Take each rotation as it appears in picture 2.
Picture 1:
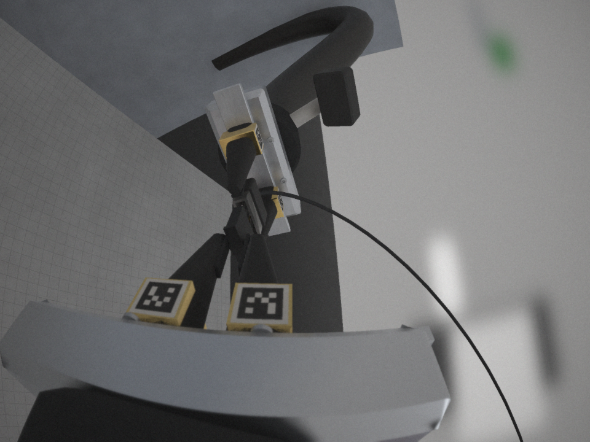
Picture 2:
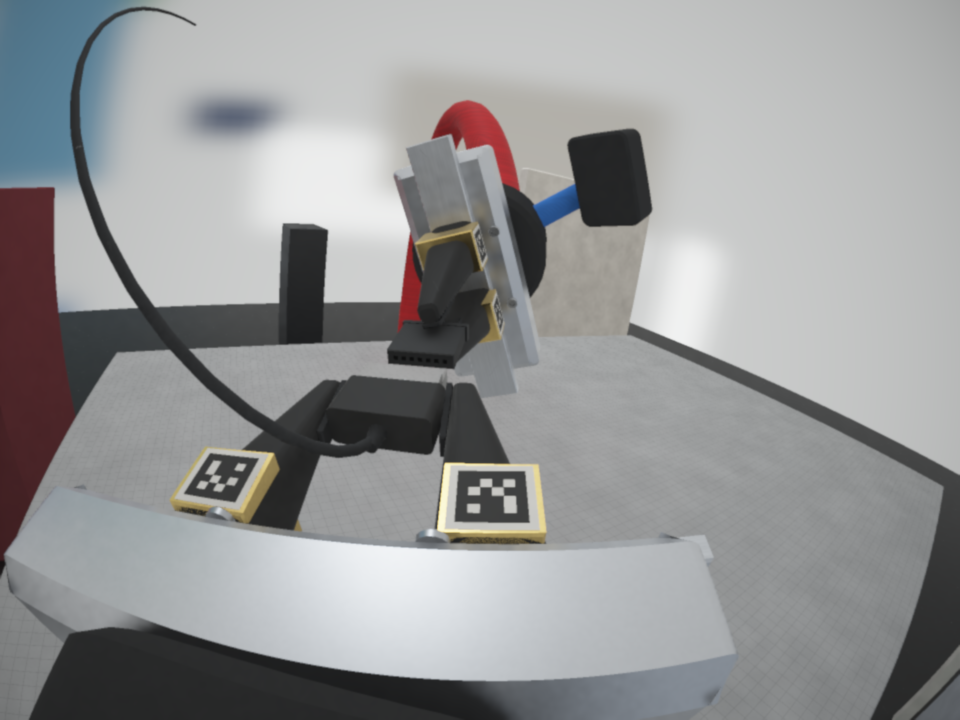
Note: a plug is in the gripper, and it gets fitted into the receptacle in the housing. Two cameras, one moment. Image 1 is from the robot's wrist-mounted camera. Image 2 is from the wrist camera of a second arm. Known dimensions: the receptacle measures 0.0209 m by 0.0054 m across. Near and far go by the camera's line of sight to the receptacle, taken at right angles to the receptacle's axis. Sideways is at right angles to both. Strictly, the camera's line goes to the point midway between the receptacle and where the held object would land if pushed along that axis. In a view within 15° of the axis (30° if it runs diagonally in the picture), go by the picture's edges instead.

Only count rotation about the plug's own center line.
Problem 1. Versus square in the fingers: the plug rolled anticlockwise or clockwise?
Clockwise
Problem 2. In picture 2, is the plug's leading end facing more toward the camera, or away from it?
Toward
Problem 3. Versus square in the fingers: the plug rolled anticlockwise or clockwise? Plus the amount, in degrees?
Clockwise, 15.1°
